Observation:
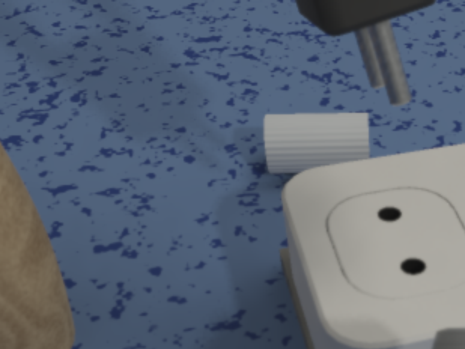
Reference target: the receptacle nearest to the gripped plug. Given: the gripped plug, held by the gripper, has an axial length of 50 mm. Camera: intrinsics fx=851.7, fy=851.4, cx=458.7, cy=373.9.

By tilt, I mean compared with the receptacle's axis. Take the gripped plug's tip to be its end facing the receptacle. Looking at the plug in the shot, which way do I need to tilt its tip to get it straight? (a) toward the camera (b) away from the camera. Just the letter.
b
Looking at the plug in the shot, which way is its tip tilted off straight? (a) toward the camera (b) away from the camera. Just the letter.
a
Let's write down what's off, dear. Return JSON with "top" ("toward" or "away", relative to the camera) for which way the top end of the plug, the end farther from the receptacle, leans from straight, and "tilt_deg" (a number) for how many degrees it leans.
{"top": "away", "tilt_deg": 16}
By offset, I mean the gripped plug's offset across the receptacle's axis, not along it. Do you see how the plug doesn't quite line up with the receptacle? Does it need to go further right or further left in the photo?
It needs to go further right.
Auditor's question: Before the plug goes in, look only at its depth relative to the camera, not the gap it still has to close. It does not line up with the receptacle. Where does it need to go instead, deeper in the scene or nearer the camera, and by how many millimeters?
Nearer the camera, 5.7 mm
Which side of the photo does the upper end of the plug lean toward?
The left.
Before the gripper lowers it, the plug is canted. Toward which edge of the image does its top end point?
Left
